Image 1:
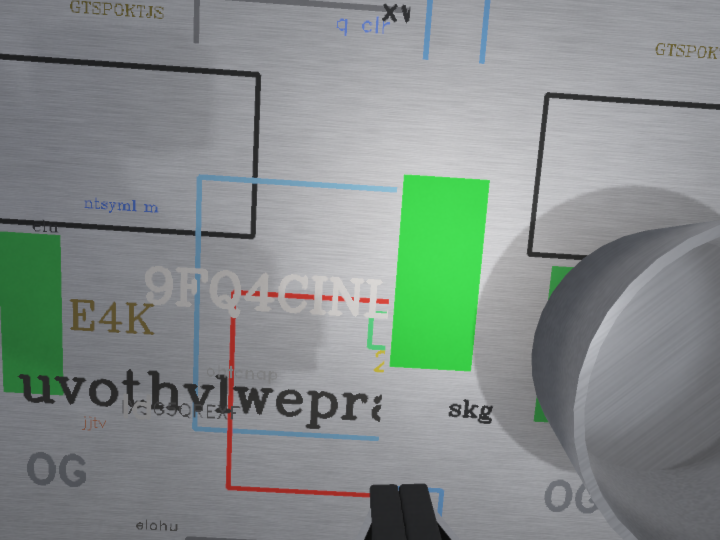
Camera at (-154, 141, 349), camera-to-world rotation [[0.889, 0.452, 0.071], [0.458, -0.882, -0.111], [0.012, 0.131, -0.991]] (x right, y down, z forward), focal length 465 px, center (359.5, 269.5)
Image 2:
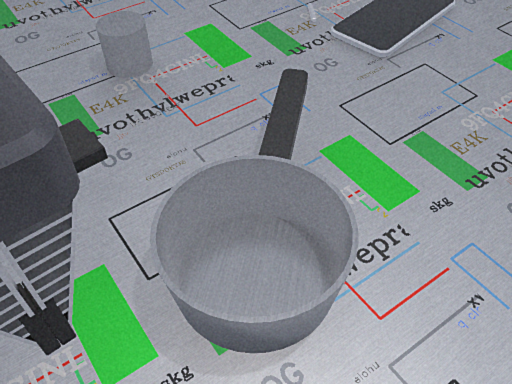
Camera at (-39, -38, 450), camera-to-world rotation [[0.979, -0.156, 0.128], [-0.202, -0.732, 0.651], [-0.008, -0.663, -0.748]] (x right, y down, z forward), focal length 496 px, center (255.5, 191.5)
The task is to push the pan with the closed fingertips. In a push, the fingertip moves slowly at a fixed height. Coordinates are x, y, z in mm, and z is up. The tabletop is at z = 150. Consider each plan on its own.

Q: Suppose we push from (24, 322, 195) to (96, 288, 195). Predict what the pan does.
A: It slides, and turns clockwise by about 20° (seen from above).

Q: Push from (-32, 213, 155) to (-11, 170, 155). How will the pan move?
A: It slides along with almost no turn.

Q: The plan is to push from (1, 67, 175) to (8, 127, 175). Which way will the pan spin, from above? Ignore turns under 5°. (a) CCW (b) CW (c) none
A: a
